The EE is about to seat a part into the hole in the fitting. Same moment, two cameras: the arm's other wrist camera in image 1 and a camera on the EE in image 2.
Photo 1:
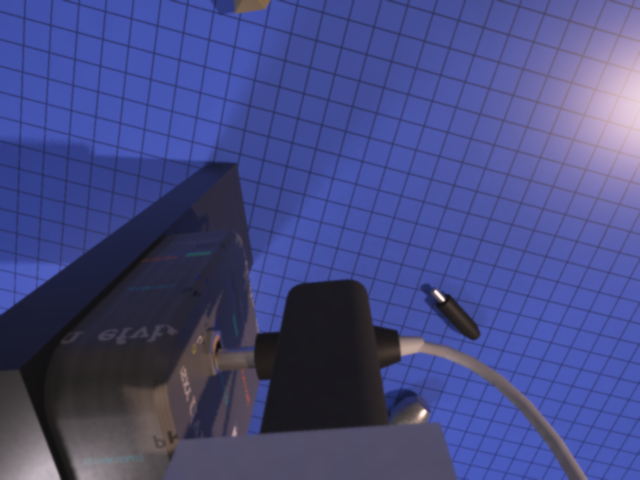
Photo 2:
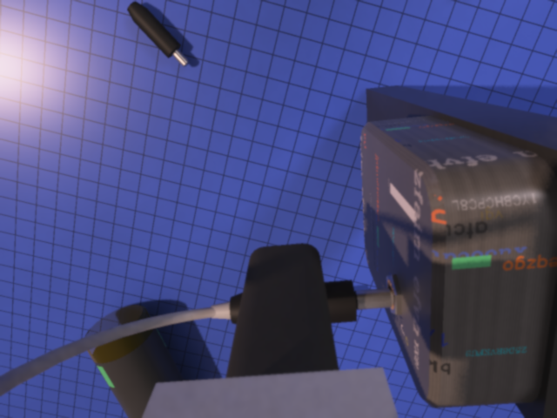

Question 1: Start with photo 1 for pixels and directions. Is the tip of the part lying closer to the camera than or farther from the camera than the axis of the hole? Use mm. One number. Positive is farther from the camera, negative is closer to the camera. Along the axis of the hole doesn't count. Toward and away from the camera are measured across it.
-2
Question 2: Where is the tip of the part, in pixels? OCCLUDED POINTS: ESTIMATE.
(217, 360)
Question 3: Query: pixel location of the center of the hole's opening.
(218, 351)
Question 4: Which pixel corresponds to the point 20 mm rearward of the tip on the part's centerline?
(294, 353)
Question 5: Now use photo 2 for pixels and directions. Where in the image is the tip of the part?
(392, 297)
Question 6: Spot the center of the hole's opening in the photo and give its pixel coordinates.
(390, 294)
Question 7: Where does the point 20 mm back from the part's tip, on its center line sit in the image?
(322, 302)
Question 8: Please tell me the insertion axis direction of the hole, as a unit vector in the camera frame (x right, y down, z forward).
[0.99, -0.09, -0.06]
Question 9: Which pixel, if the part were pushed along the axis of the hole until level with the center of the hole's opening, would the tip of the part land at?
(392, 297)
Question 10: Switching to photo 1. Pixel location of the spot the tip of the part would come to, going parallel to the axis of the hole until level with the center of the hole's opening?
(216, 360)
